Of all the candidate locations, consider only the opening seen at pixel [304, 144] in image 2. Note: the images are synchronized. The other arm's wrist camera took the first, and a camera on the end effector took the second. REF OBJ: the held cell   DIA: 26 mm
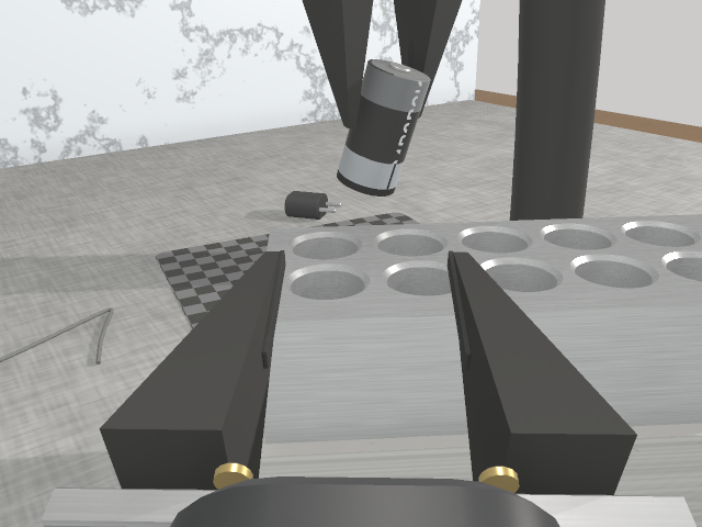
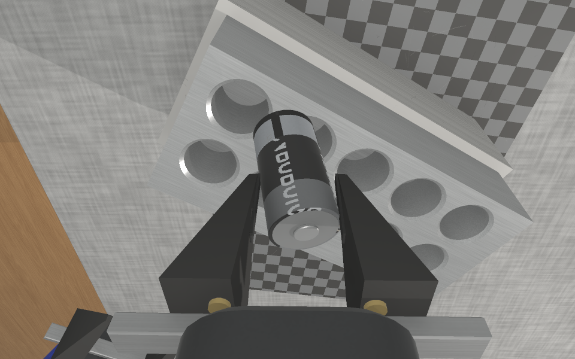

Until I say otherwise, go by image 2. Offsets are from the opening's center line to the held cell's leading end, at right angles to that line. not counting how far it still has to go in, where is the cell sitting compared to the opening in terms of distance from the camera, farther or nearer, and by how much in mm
nearer, 19.5 mm

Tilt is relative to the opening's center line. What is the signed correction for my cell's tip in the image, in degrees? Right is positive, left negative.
11°

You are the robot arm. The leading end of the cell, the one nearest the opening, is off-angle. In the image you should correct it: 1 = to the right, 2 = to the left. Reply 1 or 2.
1

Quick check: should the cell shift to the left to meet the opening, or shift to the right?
It should shift to the right.

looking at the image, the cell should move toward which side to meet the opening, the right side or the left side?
the right side

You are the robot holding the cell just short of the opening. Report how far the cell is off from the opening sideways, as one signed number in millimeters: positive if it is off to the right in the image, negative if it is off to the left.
-10.0 mm

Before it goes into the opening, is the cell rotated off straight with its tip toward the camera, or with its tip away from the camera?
It's rotated with its tip toward the camera.

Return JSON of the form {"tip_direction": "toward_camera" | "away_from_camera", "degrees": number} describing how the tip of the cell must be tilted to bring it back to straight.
{"tip_direction": "away_from_camera", "degrees": 13}
